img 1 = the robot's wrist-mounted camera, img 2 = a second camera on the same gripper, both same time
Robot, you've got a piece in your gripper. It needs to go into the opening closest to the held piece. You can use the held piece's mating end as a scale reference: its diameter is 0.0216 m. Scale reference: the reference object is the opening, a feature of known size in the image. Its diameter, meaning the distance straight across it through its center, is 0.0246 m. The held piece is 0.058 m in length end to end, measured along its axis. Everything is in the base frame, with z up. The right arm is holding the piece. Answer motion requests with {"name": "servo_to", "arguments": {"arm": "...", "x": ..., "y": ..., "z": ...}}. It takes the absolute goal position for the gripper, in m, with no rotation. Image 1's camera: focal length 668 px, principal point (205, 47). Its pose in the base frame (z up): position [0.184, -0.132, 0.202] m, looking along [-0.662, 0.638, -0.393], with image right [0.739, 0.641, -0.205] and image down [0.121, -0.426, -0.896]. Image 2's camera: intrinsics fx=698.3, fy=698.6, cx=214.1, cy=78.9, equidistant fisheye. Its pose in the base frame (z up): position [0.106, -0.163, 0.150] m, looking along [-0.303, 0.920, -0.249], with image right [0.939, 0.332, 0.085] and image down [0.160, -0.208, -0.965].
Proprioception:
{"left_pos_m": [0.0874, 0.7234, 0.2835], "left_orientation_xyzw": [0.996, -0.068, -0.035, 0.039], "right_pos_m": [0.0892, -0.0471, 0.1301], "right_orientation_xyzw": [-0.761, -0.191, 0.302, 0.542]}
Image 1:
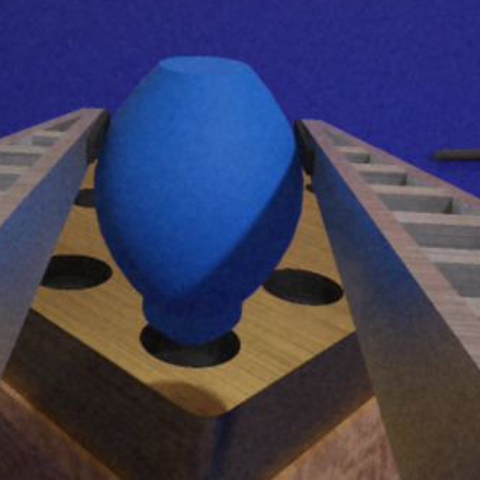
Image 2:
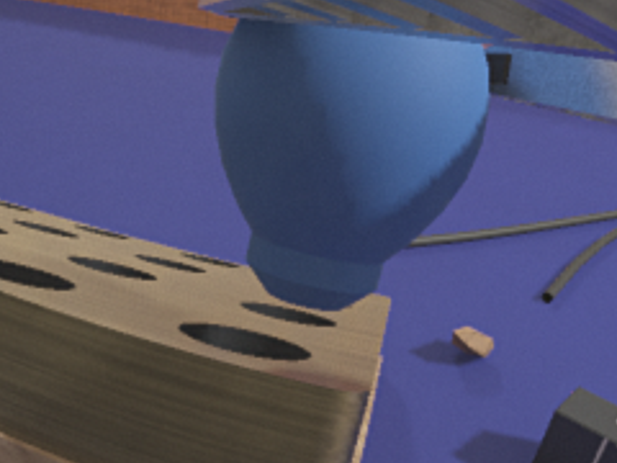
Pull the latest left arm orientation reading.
[0.996, -0.068, -0.035, 0.039]
